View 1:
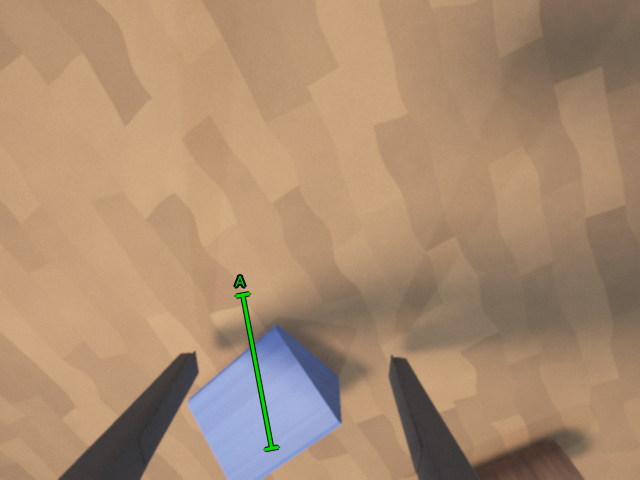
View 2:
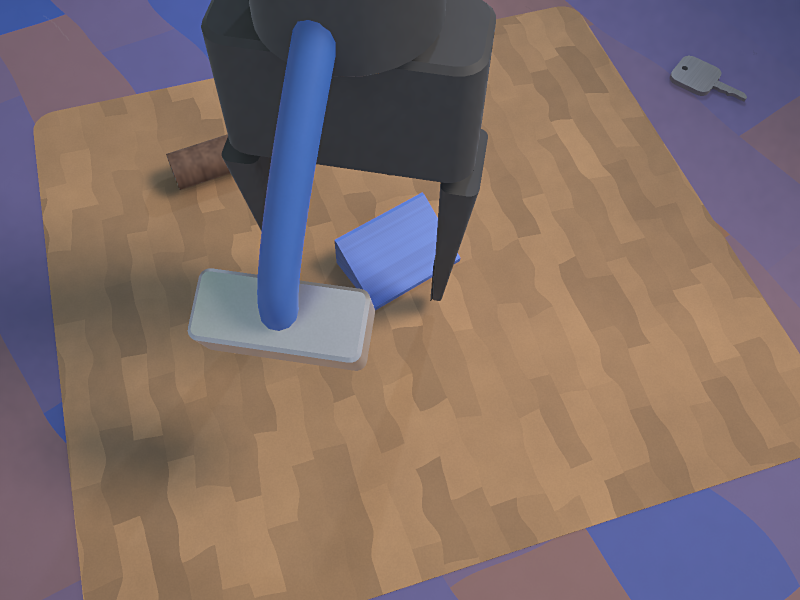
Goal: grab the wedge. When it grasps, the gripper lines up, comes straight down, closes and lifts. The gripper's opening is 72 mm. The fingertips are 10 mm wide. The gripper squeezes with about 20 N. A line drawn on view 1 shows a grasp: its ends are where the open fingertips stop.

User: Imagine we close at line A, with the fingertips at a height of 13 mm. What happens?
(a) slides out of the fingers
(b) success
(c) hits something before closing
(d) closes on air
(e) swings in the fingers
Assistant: c
